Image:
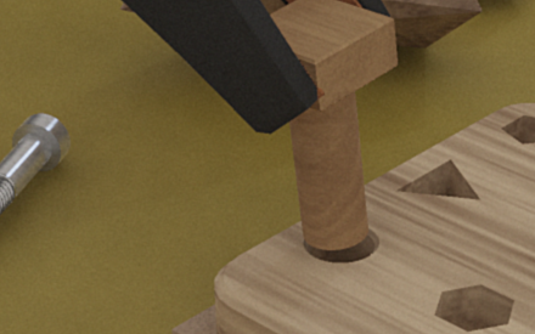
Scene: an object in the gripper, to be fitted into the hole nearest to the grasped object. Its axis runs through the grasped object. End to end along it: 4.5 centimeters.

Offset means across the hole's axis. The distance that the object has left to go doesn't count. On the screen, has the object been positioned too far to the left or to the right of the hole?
It has been positioned too far to the left.

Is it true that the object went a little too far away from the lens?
No

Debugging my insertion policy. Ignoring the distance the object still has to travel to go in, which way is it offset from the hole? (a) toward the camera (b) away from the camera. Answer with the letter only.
a

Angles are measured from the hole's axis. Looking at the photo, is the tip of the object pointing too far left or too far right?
It's pointing too far right.
